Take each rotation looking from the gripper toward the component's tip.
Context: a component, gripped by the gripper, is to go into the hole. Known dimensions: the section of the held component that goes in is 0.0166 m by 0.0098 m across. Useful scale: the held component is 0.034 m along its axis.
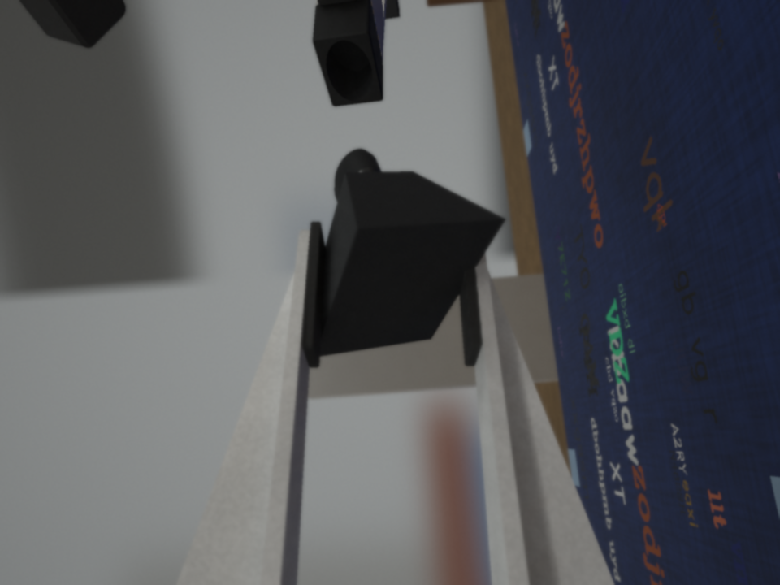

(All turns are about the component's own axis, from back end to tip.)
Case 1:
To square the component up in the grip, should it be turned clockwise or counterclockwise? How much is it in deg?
counterclockwise, 17 deg
